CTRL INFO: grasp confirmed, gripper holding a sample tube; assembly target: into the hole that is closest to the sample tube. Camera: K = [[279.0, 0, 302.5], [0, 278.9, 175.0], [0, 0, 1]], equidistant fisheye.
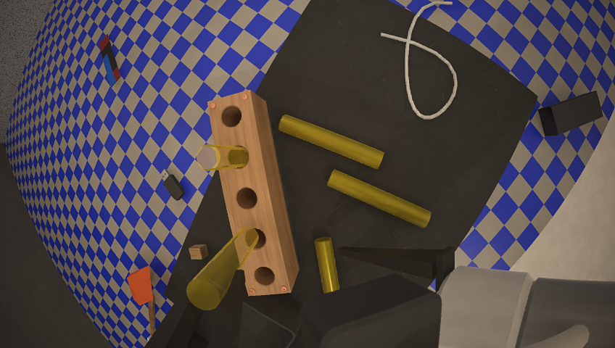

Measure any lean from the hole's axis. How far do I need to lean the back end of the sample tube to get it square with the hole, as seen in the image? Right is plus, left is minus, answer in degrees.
-5°
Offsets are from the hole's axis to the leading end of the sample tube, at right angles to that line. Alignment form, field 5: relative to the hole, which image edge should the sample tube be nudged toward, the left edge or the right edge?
Right edge
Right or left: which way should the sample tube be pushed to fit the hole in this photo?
It should be pushed to the right.
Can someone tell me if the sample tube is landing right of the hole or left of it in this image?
It's landing left of it.
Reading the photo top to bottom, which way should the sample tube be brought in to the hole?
Toward the bottom
